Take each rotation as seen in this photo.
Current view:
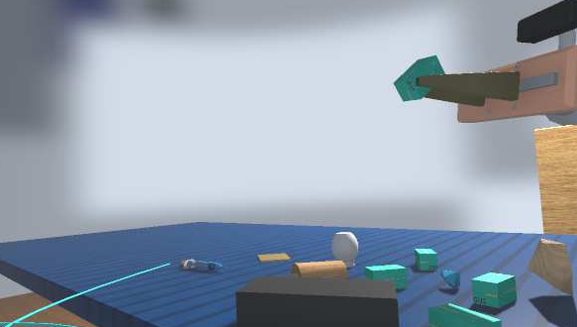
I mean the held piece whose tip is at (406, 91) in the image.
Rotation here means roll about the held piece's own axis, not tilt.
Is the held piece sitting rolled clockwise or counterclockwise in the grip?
Clockwise
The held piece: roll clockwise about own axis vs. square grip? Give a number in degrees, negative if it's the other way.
12
